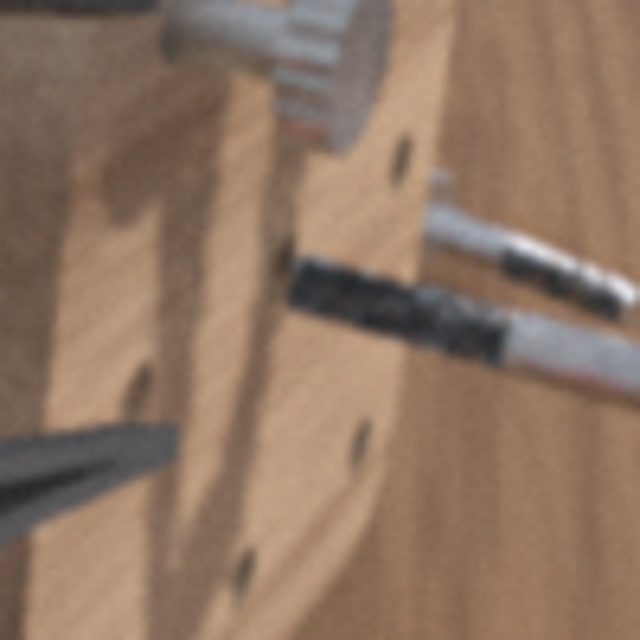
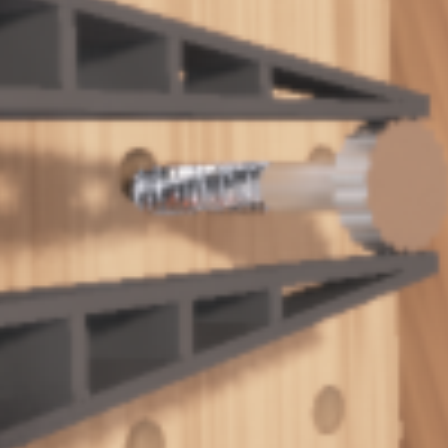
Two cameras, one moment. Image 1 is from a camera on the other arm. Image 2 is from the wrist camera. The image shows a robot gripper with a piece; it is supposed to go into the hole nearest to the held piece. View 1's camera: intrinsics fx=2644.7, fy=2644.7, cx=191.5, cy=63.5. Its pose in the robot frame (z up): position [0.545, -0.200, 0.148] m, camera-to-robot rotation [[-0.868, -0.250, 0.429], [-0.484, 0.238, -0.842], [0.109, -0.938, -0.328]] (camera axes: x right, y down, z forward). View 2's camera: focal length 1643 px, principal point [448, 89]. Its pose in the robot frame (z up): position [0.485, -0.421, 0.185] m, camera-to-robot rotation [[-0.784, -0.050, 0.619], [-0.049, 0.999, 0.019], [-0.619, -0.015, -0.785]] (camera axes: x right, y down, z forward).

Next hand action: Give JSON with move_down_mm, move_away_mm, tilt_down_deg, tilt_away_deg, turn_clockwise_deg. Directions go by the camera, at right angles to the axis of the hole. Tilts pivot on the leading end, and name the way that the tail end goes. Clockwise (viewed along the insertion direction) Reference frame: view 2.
{"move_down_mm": -1.8, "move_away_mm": -0.1, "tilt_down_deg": 0, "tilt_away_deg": -1, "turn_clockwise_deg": 0}
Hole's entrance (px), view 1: [283, 269]
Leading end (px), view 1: [295, 281]
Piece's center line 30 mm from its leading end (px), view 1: [612, 372]
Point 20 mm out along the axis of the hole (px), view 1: [490, 325]
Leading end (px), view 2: [150, 189]
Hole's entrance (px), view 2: [139, 175]
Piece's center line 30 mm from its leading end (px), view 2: [338, 186]
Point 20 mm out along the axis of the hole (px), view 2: [257, 172]
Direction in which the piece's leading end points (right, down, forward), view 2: [-0.79, 0.05, 0.61]
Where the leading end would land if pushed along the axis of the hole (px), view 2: [140, 189]
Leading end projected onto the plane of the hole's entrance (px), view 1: [276, 276]
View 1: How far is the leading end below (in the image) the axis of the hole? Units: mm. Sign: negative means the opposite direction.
1
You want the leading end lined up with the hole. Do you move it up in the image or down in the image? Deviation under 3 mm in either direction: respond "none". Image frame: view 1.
none
